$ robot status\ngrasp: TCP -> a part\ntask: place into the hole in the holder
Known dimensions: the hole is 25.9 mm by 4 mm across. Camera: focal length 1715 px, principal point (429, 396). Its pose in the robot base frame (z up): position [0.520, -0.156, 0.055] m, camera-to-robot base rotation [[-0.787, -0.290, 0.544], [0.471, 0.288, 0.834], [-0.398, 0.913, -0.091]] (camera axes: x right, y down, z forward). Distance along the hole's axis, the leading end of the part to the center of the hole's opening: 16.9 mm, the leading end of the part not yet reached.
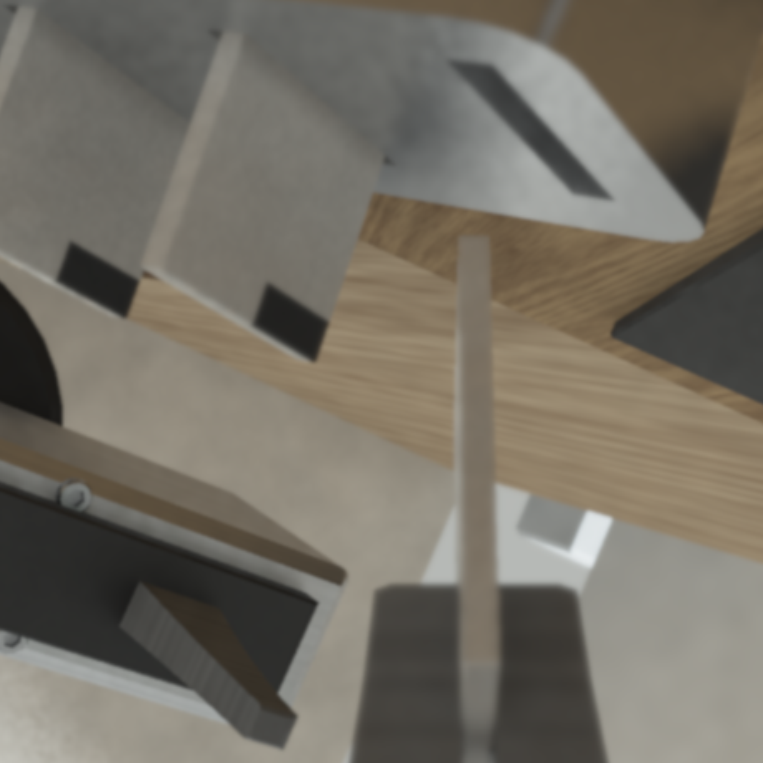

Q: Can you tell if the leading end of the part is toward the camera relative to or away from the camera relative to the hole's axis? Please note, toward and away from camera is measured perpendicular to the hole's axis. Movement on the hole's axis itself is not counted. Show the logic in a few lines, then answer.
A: Leading end at (470, 335), hole at (536, 135)
Gap along the axis ≈ 16.9 mm
Pushed straight in, it lands at (537, 126)
Its miss has a component of 8.5 px toward the camera
Scale that way ≈ 4.07 px/mm
Offset = 8.5 / 4.07 = 2.1 mm
Final answer: toward
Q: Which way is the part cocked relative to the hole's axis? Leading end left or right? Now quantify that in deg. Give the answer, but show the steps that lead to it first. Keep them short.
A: Leading end at (470, 335)
30 mm back along its center line: (476, 713)
If it were straight, that would be at (344, 725)
The difference has a component of 115.4 px right
At about 14.64 px/mm, that's 115.4 / 14.64 = 7.9 mm
Its back end leans asin(7.9 / 30) = 15° that way, so its leading end points left
Final answer: left, 15°
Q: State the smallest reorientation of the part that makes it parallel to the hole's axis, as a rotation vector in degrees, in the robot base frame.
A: [-13, 27, -2]
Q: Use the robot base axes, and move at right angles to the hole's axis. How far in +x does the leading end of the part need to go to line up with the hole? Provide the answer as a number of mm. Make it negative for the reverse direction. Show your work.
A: Move right ≈ 0.2 mm, along [-0.84, 0.53, -0.10]
Move away from the camera ≈ 2.1 mm, along [0.52, 0.85, 0.05]
x: 0.2 × -0.84 + 2.1 × 0.52 = 0.9 mm
Final answer: +0.9
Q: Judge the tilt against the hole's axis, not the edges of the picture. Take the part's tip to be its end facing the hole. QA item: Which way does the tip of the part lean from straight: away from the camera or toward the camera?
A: The tip leans 26° away from the camera.
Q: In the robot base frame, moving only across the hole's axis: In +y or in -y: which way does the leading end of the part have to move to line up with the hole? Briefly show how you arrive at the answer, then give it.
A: Move right ≈ 0.2 mm, along [-0.84, 0.53, -0.10]
Move away from the camera ≈ 2.1 mm, along [0.52, 0.85, 0.05]
y: 0.2 × 0.53 + 2.1 × 0.85 = 1.9 mm
Final answer: +y
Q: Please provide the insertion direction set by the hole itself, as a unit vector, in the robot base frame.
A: [0.11, -0.01, -0.99]
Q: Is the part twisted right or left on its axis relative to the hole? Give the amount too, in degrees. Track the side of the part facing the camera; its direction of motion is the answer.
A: right, 23°
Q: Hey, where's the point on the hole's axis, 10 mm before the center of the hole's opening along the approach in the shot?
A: (498, 256)
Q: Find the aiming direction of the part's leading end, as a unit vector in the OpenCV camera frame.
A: [0.00, -0.84, 0.55]
